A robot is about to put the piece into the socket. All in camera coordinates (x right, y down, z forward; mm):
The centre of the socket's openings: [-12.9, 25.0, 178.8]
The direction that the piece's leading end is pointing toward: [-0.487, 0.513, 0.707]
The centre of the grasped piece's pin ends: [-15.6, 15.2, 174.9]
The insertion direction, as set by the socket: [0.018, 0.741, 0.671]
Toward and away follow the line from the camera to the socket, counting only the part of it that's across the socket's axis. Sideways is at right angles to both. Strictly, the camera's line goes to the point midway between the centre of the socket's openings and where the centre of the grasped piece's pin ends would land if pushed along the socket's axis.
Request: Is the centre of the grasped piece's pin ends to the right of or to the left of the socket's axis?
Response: Left
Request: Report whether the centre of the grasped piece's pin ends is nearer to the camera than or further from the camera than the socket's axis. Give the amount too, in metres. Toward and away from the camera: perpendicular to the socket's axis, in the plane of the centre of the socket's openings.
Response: 0.0040 m further
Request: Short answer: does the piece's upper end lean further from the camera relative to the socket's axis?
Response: No
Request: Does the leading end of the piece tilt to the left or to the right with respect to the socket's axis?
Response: Left
